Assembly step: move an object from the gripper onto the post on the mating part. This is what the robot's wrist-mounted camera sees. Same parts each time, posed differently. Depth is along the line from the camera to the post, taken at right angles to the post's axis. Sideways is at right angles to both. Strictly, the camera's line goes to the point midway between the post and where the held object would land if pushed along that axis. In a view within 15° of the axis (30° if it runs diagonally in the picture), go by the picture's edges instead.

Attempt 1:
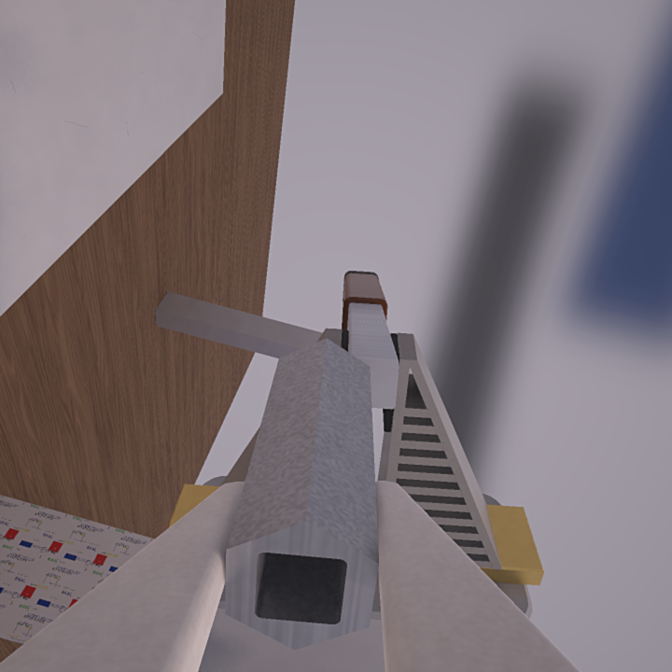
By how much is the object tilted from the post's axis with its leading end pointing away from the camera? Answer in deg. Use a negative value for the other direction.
-10.4
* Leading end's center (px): [322, 384]
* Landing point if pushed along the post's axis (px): [322, 381]

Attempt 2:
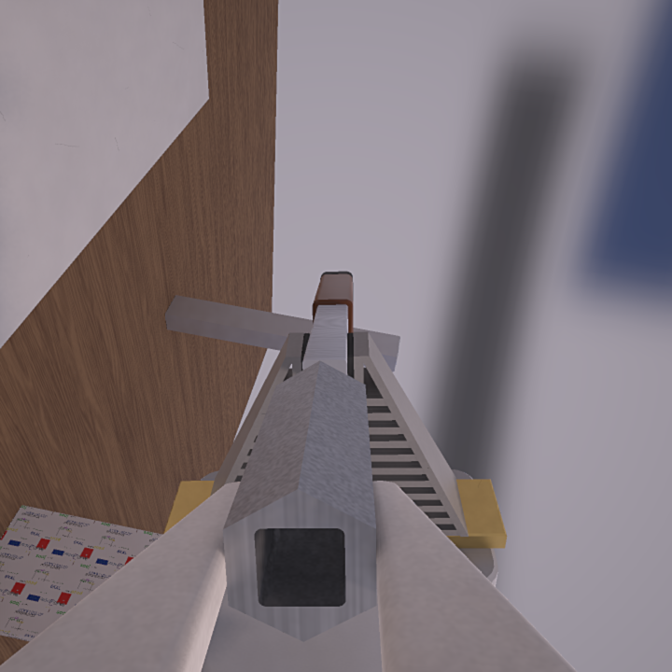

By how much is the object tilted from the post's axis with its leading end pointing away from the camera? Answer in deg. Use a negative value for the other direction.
0.0
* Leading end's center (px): [321, 408]
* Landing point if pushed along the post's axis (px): [324, 381]

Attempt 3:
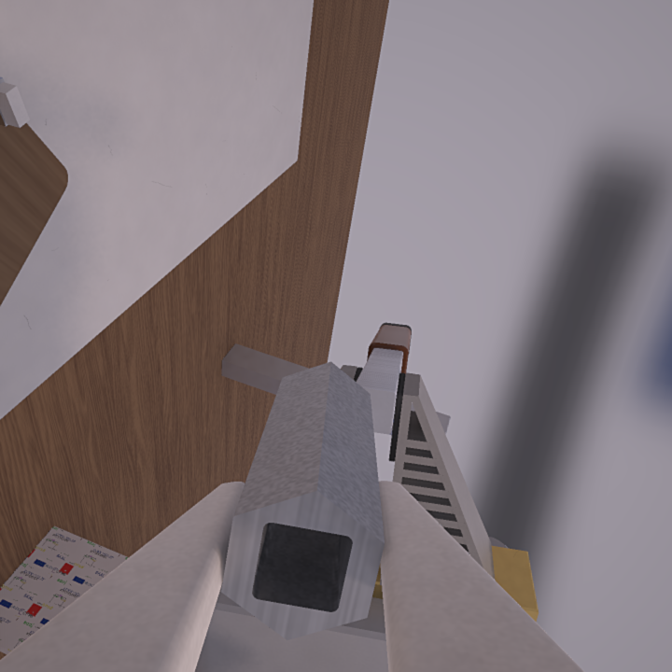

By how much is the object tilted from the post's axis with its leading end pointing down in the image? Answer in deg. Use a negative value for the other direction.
-7.1
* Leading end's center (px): [321, 408]
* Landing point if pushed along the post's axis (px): [335, 389]

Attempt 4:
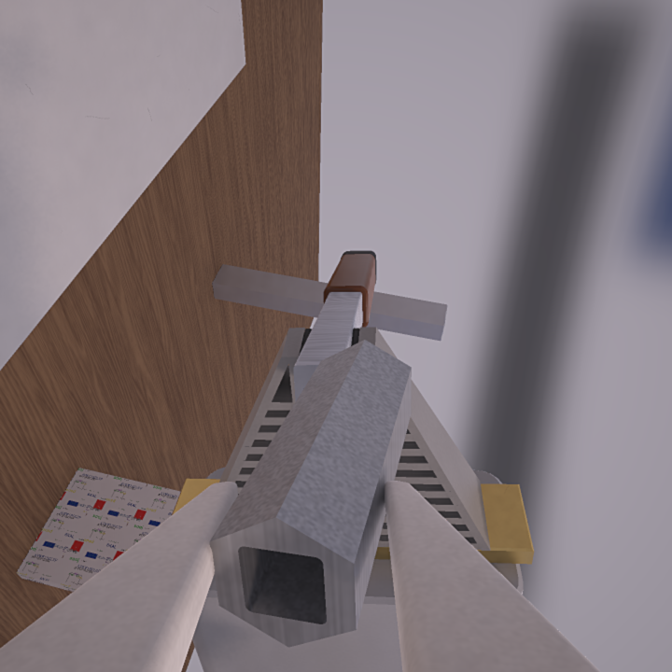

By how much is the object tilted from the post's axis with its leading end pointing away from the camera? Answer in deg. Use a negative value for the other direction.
-7.6
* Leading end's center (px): [366, 386]
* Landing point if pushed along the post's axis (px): [366, 381]

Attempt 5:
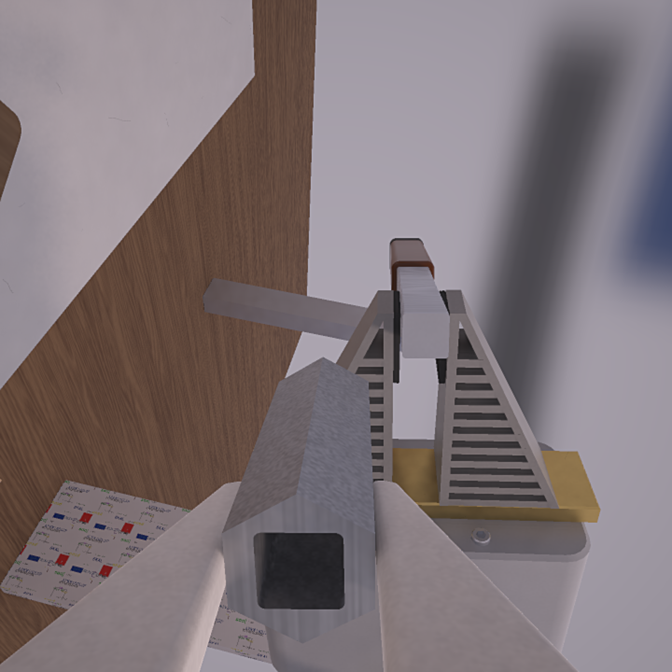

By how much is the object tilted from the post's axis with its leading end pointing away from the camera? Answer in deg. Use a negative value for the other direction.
0.0
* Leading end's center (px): [324, 405]
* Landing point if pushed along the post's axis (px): [330, 379]

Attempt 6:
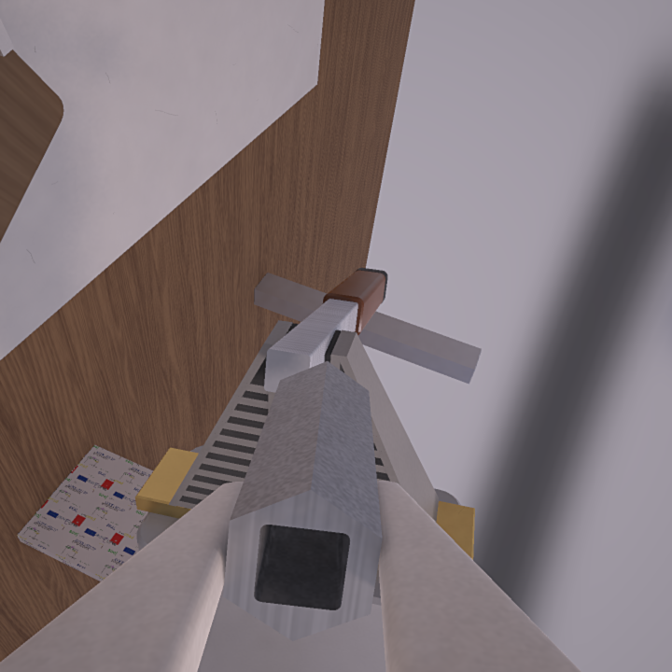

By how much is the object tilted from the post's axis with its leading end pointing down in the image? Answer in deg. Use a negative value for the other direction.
-0.4
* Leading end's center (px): [321, 408]
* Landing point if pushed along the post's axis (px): [335, 387]

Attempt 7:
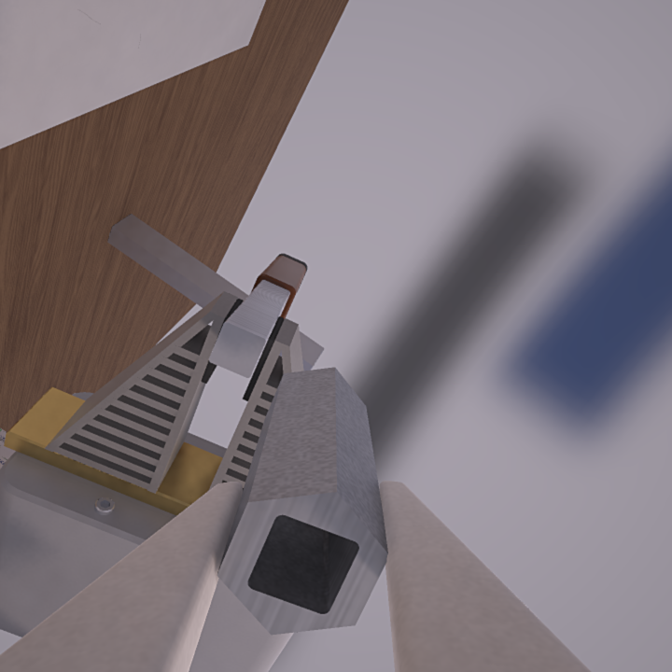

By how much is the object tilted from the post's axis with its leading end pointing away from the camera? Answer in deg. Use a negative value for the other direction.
0.8
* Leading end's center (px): [315, 411]
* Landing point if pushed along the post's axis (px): [318, 388]

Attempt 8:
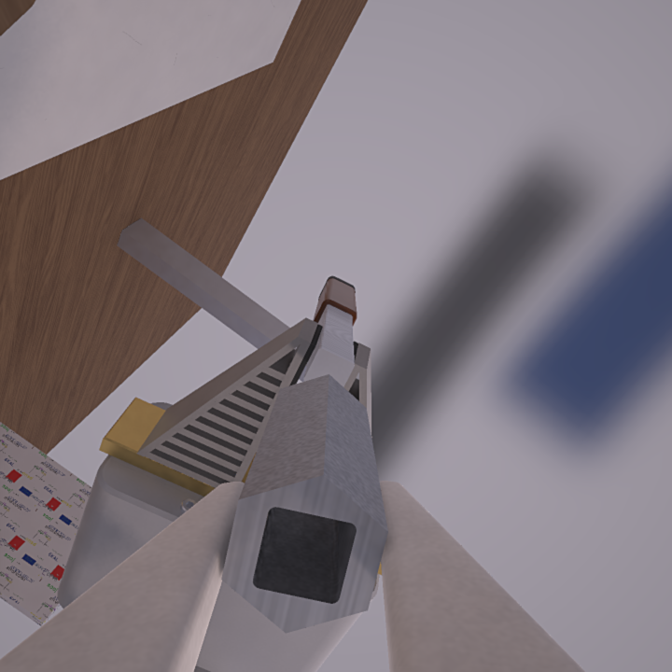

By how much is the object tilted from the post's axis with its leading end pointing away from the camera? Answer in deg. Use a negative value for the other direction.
3.6
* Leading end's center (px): [317, 421]
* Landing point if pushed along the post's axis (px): [323, 376]
